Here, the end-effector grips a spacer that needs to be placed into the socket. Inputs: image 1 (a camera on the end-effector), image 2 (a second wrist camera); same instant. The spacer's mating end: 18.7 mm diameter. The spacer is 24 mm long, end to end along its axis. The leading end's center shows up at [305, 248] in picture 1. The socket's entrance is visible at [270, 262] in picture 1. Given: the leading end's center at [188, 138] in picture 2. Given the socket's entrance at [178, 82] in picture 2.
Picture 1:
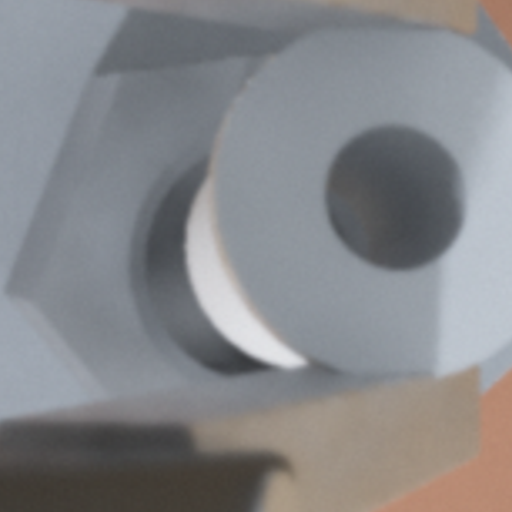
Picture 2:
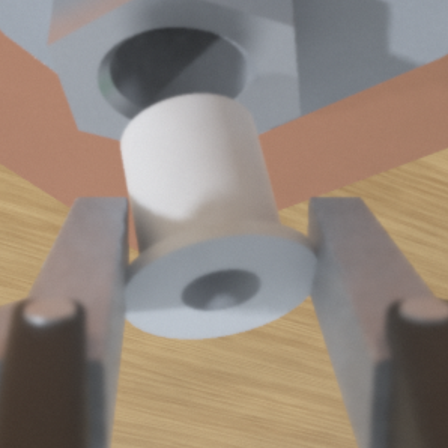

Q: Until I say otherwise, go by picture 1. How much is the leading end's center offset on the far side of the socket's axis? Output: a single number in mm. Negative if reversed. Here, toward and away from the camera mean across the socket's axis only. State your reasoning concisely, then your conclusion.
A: Picture 1: leading end at [305, 248], socket at [270, 262]
Picture 2: leading end at [188, 138], socket at [178, 82]
Let g be the gap along the axis, d the offset away from picture 1's camera, and s the offset downward in picture 1
s ≈ -1.6 mm
In picture 1 it looks 2.4 mm out along the axis: 0.28 g + 0.96 d + 0.01 s = 2.4
In picture 2 it looks 7.7 mm out along the axis: 0.77 g + 0.62 d - 0.11 s = 7.7
Solving: g = 10.1 mm, d = -0.4 mm
Answer: -0.4
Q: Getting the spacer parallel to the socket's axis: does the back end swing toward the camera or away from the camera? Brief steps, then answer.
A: Leading end at [305, 248]
20 mm back along its center line: [378, 207]
If it were straight, that would be at [387, 263]
The difference has a component of 17.0 px toward the camera
At about 13.57 px/mm, that's 17.0 / 13.57 = 1.3 mm
Its back end leans asin(1.3 / 20) = 4° that way, so its leading end points away from the camera
Answer: Away
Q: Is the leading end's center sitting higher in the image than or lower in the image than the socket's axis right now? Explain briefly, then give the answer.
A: Leading end at [305, 248], socket at [270, 262]
Gap along the axis ≈ 9.9 mm
Pushed straight in, it lands at [270, 243]
Its miss has a component of 19.2 px up in the image
Scale that way ≈ 12.22 px/mm
Offset = 19.2 / 12.22 = 1.6 mm
Answer: Higher
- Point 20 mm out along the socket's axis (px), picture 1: [344, 277]
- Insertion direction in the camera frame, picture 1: [-0.40, -0.05, 0.91]
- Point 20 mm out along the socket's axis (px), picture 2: [174, 199]
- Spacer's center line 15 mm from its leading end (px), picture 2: [207, 229]
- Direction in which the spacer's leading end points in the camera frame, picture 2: [-0.16, -0.81, 0.57]
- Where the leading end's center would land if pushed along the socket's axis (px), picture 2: [189, 82]
